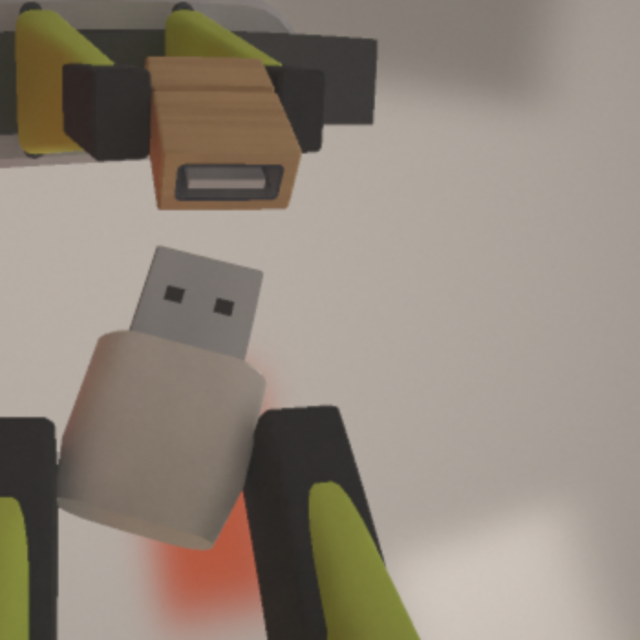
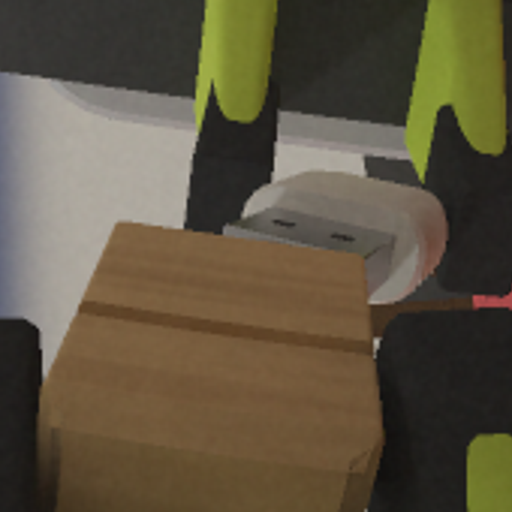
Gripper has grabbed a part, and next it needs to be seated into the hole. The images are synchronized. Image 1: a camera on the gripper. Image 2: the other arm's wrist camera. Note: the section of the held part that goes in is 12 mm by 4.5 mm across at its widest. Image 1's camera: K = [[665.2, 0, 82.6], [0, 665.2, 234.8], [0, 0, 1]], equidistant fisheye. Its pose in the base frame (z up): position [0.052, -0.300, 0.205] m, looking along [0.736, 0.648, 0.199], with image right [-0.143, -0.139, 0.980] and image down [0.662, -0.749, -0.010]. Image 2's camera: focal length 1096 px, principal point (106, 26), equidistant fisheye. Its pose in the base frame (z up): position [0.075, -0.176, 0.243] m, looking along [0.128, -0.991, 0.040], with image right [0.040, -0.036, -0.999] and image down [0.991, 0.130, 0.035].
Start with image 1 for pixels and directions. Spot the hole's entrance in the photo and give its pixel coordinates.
(229, 182)

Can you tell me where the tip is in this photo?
(208, 268)

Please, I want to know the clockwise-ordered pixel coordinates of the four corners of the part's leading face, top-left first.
(157, 243), (264, 270), (257, 292), (154, 266)

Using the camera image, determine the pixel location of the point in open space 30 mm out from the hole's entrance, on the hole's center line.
(281, 395)

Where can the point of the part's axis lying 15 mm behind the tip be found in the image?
(174, 389)

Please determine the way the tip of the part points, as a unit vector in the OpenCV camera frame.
[0.32, -0.77, 0.55]

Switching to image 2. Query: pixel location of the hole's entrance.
(230, 299)

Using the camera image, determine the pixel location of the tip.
(286, 268)

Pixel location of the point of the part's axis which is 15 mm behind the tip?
(338, 238)

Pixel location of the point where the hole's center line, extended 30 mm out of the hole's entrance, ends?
(250, 162)

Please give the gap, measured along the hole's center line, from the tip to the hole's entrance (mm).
11.8

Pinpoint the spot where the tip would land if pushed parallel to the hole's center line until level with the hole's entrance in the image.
(283, 337)

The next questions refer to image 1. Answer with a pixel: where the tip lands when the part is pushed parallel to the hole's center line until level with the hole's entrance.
(194, 197)

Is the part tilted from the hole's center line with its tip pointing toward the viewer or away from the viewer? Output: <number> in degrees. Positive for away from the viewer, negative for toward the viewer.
-4

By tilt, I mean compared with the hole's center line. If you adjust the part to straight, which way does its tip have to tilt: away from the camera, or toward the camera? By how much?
Away from the camera, 4 degrees

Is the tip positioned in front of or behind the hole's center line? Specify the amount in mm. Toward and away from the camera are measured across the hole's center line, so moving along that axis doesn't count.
1.0 mm behind

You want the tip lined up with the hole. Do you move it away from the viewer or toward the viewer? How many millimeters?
1.0 mm toward

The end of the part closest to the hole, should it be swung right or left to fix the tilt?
It should be swung left.

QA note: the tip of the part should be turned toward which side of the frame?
Left

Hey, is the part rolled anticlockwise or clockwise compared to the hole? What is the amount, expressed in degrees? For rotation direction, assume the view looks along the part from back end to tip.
0°

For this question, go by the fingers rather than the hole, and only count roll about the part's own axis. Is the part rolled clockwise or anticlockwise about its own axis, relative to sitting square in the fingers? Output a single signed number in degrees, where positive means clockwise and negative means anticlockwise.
-2
